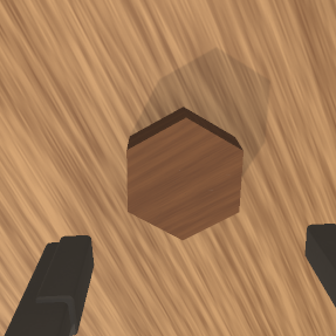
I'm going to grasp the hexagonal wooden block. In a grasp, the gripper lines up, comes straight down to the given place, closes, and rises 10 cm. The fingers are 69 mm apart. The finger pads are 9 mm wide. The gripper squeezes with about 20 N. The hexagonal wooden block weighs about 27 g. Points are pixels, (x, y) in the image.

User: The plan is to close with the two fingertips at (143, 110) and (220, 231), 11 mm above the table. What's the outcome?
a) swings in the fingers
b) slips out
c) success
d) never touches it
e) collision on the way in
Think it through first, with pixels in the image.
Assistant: Way in: clear.
The fingers overlap it by 10 mm from their tips.
Width at the pads: 49 mm
Once gripped, the pads press on it head-on.
Weight: about 27 g
Center of mass: (183, 173), 0 mm horizontally from the middle of where it's gripped
The pads can hold that.
Answer: c
